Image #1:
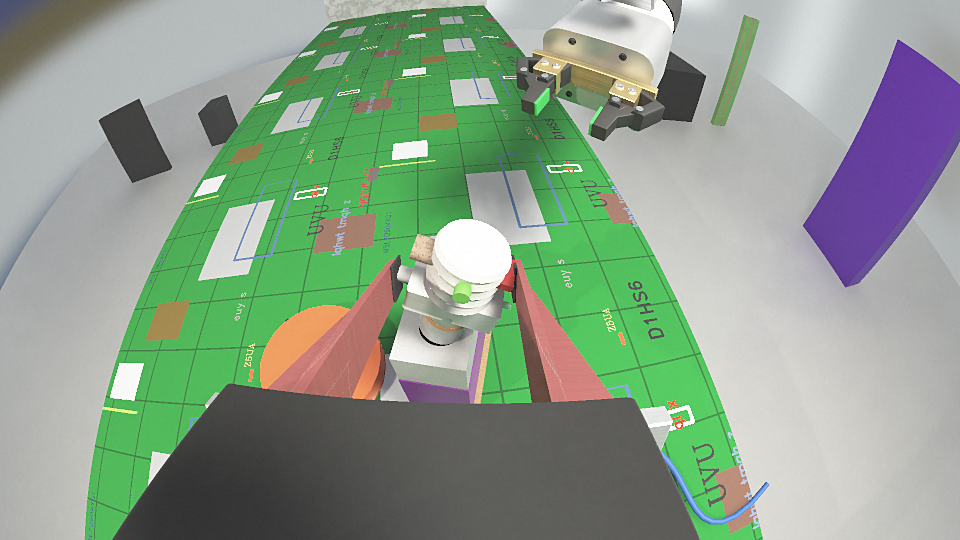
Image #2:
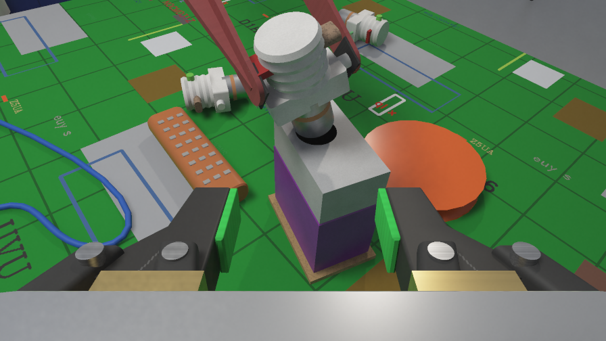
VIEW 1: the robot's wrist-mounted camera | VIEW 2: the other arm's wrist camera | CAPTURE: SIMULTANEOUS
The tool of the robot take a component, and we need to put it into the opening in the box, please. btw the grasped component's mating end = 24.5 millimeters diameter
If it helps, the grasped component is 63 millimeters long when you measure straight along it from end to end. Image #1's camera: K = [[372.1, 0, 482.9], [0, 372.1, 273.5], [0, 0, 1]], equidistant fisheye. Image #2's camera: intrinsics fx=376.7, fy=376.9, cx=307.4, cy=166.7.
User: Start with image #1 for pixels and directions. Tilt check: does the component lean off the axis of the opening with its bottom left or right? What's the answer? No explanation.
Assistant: Left
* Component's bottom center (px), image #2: (313, 122)
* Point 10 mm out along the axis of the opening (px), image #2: (317, 117)
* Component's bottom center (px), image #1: (441, 324)
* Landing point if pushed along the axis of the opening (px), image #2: (313, 128)

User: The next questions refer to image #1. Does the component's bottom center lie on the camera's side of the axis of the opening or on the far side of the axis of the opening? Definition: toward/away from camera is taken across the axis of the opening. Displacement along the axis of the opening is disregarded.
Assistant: Camera's side
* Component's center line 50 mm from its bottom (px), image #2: (292, 55)
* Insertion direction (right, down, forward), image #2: [-0.04, 0.69, 0.72]
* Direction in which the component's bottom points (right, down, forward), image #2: [0.22, 0.54, 0.81]
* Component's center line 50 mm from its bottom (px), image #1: (466, 266)
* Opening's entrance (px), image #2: (316, 130)
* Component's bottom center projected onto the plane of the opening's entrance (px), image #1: (441, 329)
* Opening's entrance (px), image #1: (441, 325)
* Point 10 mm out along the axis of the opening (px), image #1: (439, 316)
